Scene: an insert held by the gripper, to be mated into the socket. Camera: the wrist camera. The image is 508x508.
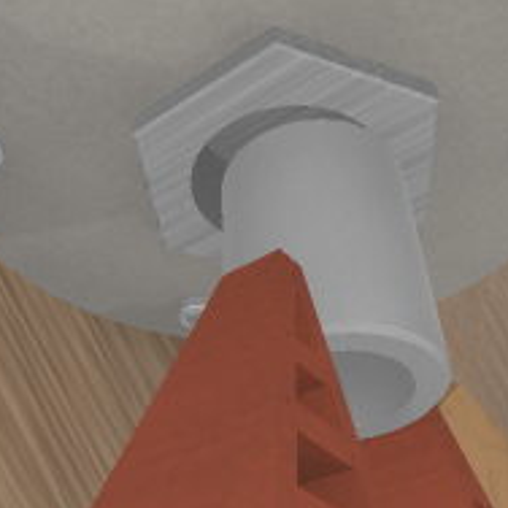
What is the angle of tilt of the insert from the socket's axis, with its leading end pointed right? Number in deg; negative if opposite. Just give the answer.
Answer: 0
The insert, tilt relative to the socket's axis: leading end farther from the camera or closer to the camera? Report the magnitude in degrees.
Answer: 0 deg
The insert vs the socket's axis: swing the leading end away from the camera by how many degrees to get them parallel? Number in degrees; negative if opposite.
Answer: 0
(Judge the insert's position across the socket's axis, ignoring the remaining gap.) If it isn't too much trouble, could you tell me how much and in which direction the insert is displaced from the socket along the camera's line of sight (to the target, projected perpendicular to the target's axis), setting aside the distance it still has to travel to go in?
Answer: 0.8 mm away from the camera
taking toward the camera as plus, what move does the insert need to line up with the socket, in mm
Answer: +0.8 mm
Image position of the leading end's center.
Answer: (310, 188)
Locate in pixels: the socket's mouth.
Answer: (288, 183)
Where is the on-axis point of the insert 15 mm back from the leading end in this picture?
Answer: (324, 290)
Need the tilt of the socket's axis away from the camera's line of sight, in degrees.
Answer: 45
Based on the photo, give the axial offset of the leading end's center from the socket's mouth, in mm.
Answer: 0.6
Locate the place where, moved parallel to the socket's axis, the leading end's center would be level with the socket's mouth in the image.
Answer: (310, 185)
